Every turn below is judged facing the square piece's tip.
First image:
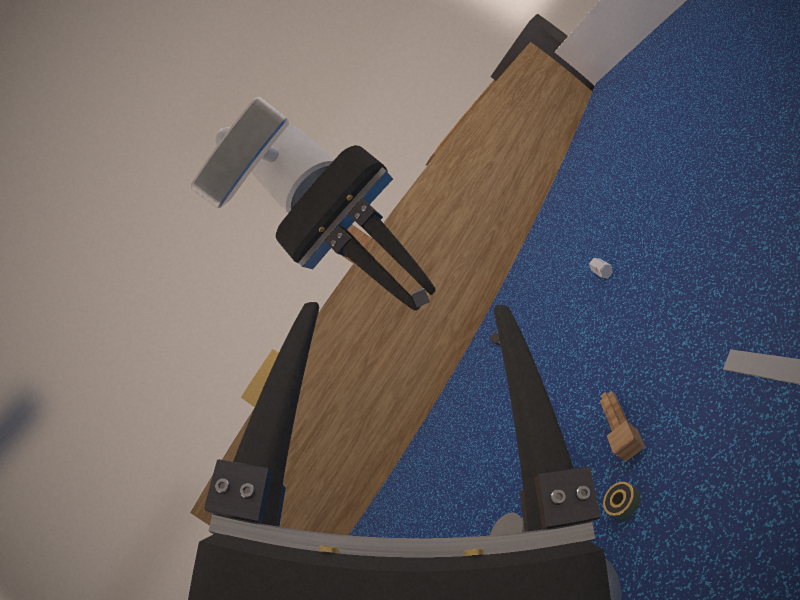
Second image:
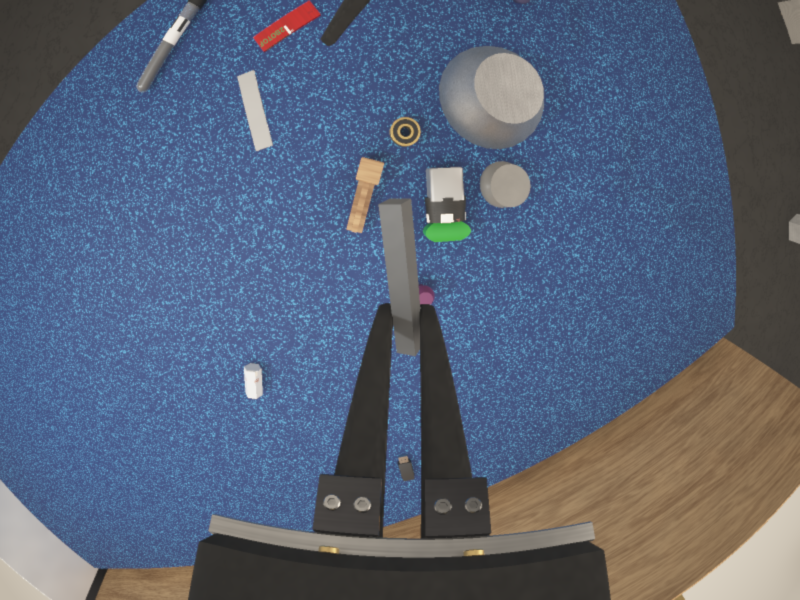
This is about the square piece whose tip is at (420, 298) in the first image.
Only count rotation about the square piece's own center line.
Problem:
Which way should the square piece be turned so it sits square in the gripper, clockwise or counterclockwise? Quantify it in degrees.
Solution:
Counterclockwise, 23°
